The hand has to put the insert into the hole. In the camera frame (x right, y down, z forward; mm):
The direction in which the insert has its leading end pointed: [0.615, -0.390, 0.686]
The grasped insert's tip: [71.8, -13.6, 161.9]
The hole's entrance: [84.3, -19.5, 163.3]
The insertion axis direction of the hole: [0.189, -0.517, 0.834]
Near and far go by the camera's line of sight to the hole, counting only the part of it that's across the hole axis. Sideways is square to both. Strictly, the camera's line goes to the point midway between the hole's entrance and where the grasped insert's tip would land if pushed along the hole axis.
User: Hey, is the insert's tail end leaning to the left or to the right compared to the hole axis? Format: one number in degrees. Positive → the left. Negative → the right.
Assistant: 21

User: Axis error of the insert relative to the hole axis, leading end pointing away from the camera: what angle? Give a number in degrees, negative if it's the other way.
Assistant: 18

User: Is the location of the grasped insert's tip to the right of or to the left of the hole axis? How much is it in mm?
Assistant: 11.9 mm left
